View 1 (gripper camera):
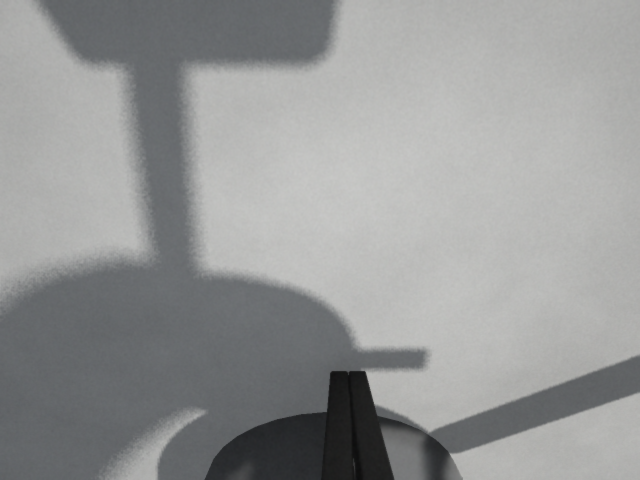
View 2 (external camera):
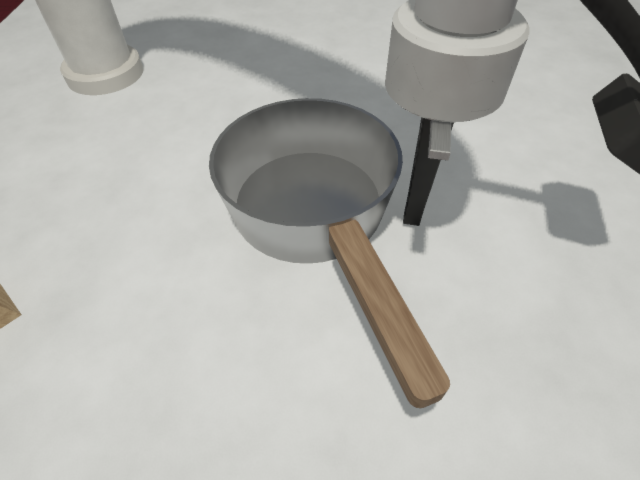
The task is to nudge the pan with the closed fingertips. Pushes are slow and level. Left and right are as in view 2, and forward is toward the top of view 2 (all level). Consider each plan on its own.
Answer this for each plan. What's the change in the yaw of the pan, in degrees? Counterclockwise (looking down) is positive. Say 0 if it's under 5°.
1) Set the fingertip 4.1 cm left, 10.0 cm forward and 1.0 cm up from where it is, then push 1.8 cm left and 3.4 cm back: 0
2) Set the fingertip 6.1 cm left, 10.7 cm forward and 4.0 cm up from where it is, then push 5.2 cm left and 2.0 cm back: 26
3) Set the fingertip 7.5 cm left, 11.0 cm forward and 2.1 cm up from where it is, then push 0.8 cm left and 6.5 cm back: 0
